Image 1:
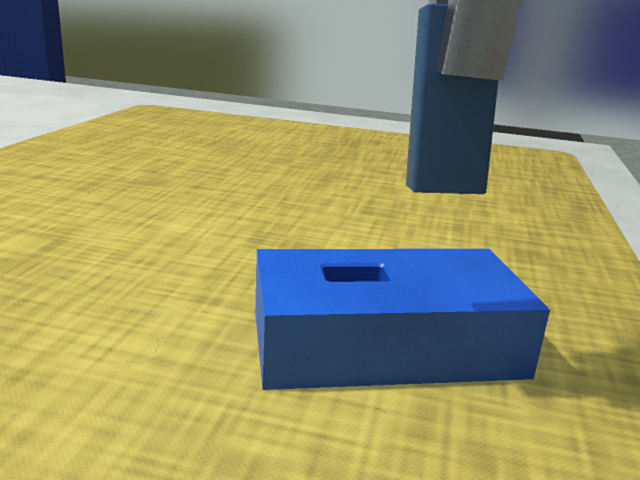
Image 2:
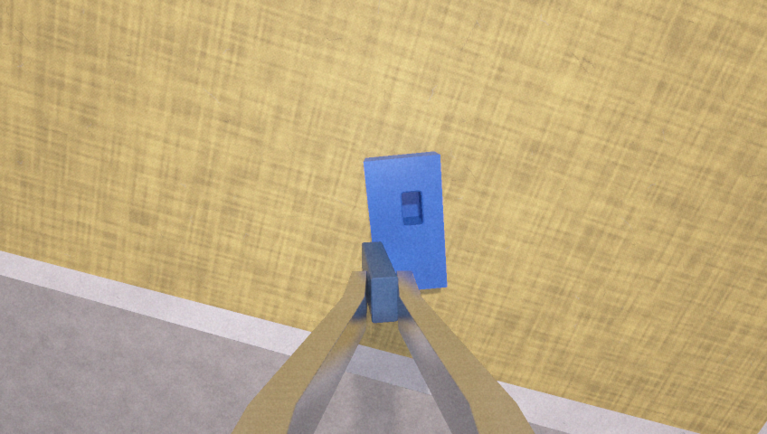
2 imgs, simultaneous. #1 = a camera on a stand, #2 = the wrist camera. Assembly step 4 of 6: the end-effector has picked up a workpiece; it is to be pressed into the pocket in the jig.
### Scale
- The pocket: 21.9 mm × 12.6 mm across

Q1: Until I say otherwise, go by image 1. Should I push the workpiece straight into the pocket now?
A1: No. Tilt the workpiece's tail end 3° right and 8° towards the camera, pivoting on its tip. Roll it 5° counterclockwise, as seen from its tail end. Move the workpiece 24.0 mm left and 20.2 mm away from the camera. Then guide it straight in.
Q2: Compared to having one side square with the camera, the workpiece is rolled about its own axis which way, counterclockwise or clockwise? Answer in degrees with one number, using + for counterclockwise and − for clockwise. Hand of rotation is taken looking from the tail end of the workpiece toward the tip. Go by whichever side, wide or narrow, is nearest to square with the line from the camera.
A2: 16
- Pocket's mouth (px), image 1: x=356, y=272
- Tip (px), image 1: x=444, y=190
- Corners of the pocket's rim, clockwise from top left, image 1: x=321, y=264, x=382, y=263, x=391, y=280, x=327, y=280
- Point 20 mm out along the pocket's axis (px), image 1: x=361, y=217
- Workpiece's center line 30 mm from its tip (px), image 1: x=455, y=79
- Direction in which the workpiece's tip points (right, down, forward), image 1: [-0.04, 0.97, 0.25]
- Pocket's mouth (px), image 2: x=412, y=209
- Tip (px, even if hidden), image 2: x=372, y=259
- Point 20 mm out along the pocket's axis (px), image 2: x=415, y=217
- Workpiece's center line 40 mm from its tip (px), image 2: x=382, y=291
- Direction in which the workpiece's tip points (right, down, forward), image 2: [-0.14, -0.24, 0.96]
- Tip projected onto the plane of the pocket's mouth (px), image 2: x=373, y=237
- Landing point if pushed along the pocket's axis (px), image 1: x=427, y=309
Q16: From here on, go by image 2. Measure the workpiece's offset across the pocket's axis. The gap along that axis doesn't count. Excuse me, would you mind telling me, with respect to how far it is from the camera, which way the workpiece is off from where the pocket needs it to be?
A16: Too far from the camera
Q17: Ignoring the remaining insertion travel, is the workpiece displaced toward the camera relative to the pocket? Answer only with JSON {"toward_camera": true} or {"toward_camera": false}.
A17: {"toward_camera": false}
